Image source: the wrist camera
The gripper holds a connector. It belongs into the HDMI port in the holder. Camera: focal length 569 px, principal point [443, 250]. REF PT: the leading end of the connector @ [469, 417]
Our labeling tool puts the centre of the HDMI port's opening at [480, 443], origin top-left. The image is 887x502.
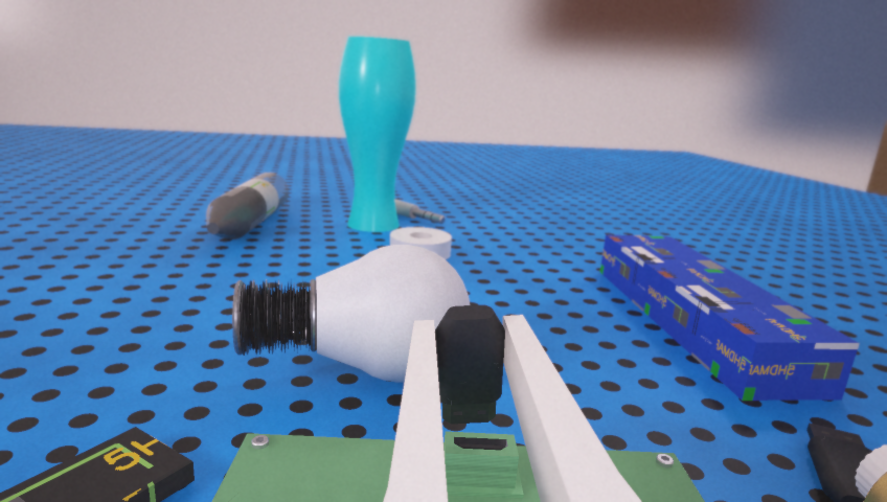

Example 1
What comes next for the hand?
Tilt the connector's tail end 3 degrees right and 17 degrees farther from the camera, pivoting on its bottom. Turn it 2 degrees clockwise, as seen from its tail end. Shift the connector 3.8 mm right and 2.1 mm closer to the camera. Then guide it straight in.
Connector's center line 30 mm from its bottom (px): [470, 331]
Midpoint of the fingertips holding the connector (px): [468, 337]
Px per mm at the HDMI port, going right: 3.8
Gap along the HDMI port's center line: 6.2 mm
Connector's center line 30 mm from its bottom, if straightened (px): [478, 313]
